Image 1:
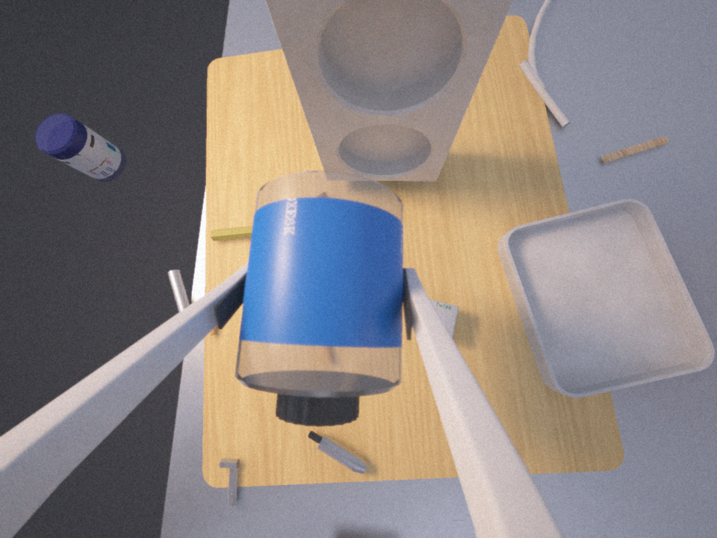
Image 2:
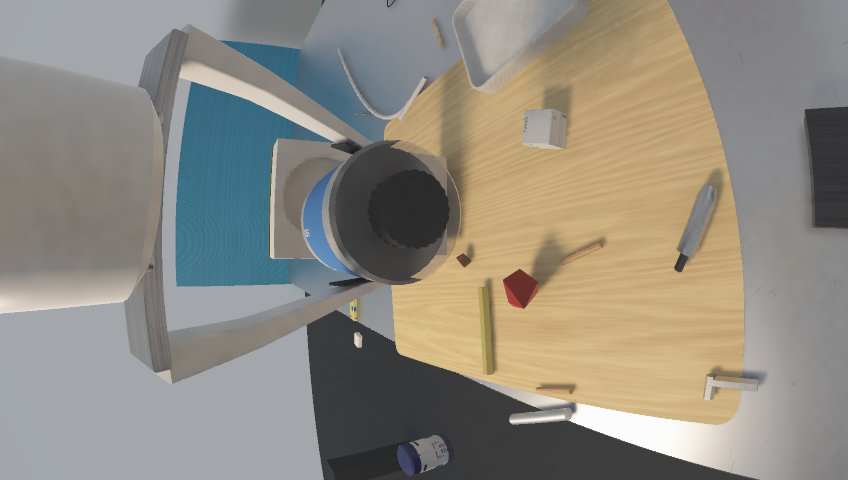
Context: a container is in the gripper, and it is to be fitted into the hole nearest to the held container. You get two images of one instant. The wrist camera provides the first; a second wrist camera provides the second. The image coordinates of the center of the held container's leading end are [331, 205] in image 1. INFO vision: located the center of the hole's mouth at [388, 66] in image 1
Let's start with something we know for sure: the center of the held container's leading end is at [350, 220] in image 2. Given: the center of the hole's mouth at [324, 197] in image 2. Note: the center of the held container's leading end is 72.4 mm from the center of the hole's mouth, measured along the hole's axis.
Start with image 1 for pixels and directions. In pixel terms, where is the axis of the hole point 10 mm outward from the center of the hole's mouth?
[387, 84]
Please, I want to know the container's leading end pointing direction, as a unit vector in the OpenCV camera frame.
[0.05, -0.98, 0.21]
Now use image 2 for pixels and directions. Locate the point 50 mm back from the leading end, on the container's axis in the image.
[381, 214]
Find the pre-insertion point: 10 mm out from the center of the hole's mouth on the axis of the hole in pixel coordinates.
[327, 195]
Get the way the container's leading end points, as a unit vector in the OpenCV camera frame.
[-0.49, 0.01, 0.87]
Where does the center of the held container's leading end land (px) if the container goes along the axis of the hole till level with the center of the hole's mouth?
[321, 225]
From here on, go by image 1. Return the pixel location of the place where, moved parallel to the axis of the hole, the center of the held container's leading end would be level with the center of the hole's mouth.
[340, 63]
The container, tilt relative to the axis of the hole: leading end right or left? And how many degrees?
0°
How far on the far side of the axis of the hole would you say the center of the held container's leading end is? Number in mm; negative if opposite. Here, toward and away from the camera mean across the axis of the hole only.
-0.3
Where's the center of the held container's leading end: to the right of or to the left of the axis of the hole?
left
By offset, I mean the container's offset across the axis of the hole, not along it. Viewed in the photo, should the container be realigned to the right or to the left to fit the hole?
Right
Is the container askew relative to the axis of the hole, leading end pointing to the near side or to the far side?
far side
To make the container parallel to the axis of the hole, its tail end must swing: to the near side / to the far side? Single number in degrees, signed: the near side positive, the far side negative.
-2
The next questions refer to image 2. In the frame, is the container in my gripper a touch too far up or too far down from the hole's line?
down
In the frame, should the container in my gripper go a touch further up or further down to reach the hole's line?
up
